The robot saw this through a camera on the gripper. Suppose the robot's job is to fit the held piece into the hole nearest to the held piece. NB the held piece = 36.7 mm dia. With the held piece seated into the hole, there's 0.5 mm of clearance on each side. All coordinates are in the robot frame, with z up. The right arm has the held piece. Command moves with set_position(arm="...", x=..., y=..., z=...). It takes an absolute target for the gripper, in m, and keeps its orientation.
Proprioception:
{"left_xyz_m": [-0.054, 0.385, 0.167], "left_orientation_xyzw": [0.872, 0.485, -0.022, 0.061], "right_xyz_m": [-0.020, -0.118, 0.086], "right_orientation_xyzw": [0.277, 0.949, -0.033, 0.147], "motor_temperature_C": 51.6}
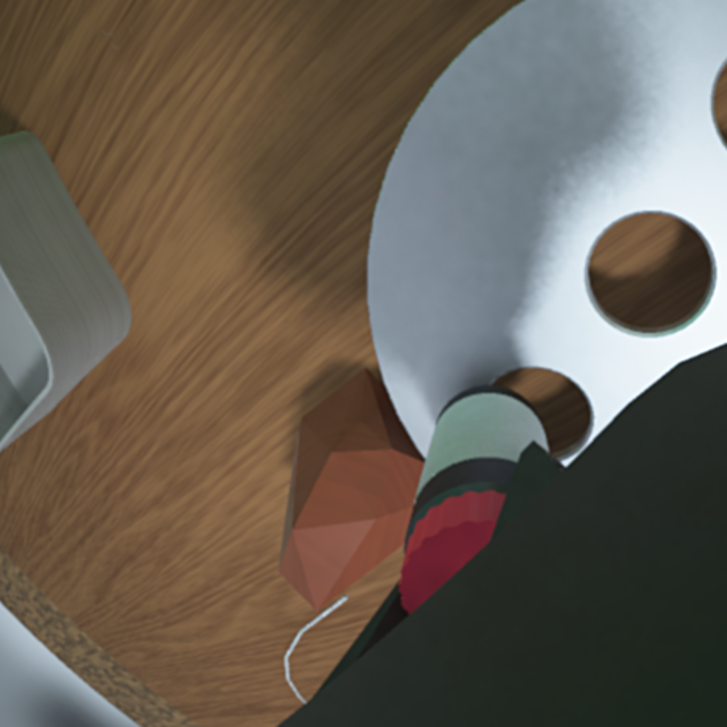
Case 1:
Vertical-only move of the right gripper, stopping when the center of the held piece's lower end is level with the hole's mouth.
set_position(arm="right", x=-0.020, y=-0.118, z=0.081)
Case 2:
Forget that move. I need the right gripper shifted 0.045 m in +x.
set_position(arm="right", x=0.025, y=-0.118, z=0.086)
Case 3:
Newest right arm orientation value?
[0.277, 0.949, -0.033, 0.147]
